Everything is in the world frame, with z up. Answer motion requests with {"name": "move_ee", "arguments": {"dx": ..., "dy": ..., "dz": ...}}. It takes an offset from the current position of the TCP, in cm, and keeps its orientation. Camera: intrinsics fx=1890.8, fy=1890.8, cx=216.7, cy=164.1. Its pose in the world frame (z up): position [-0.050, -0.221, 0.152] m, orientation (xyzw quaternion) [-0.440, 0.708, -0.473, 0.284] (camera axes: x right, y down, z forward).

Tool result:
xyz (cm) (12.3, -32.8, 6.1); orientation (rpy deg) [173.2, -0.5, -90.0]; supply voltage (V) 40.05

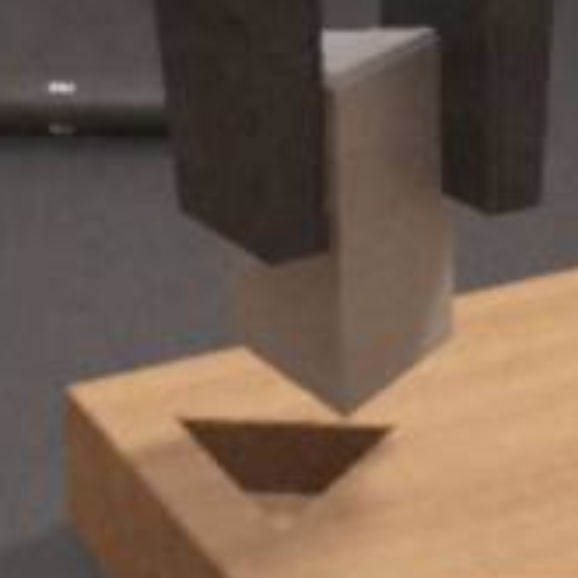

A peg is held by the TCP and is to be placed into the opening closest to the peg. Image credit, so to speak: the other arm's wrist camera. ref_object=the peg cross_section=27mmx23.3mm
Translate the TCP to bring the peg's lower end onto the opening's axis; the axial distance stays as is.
{"name": "move_ee", "arguments": {"dx": 0.2, "dy": 0.7, "dz": 0.0}}
